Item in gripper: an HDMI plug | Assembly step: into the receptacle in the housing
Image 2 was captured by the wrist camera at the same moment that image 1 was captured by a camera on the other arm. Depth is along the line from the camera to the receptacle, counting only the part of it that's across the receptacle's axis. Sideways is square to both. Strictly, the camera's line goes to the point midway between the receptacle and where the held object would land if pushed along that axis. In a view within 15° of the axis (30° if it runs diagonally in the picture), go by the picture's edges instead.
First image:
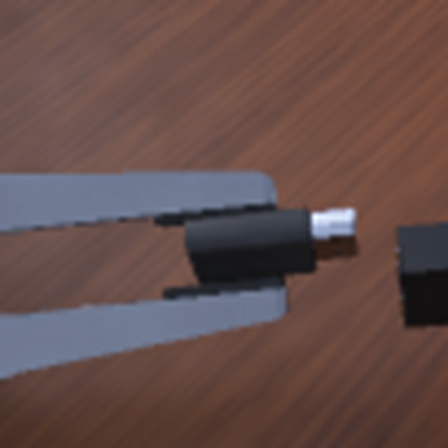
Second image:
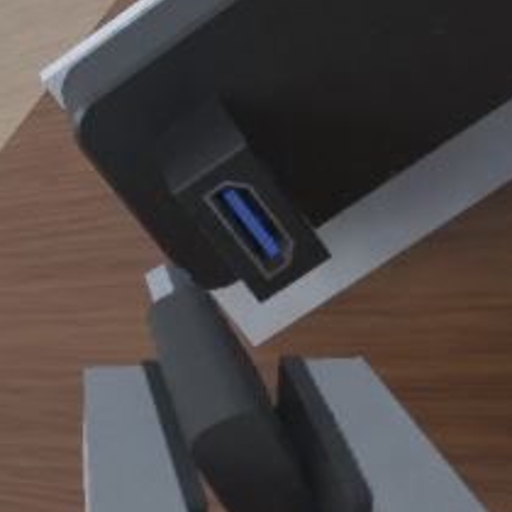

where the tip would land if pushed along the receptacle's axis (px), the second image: (175, 276)
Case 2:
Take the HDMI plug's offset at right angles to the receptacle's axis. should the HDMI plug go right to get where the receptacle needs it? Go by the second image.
yes
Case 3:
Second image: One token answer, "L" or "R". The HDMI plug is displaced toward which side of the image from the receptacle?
L
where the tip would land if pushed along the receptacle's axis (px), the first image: (394, 232)
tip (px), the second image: (187, 307)
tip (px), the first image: (356, 236)
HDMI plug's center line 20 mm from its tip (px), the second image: (223, 400)
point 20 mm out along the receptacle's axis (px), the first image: (302, 290)
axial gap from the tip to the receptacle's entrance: 8.0 mm
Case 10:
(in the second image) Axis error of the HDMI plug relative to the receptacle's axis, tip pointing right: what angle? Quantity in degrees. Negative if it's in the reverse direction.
0
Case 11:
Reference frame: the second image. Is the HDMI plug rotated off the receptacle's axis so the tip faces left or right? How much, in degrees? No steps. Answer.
0°
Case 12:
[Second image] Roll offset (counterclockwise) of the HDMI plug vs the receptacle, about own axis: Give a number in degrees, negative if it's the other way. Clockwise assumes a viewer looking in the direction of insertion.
-6
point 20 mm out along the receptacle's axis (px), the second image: (297, 304)
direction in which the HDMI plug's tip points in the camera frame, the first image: [0.99, -0.10, 0.00]
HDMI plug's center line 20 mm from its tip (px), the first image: (261, 246)
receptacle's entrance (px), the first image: (400, 279)
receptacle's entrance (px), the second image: (253, 226)
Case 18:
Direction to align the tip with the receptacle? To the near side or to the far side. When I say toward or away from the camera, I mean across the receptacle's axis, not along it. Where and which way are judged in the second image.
near side
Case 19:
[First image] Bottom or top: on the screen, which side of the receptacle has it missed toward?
top
